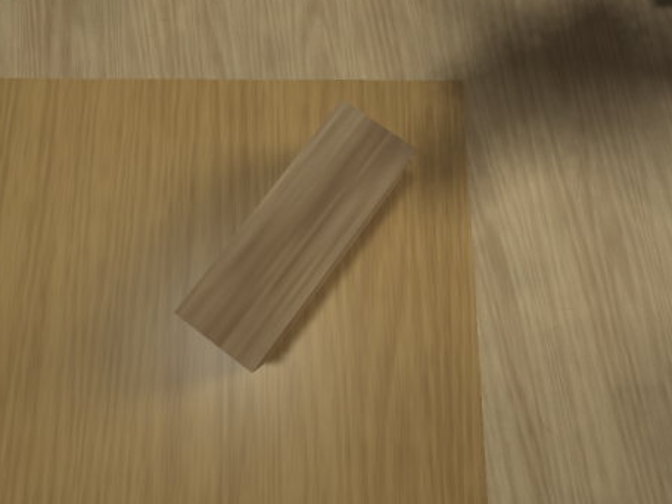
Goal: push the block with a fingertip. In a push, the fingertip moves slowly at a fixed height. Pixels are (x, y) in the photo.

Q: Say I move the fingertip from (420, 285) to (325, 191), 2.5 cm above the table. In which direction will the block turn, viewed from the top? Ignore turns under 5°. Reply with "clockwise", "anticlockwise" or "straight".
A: anticlockwise
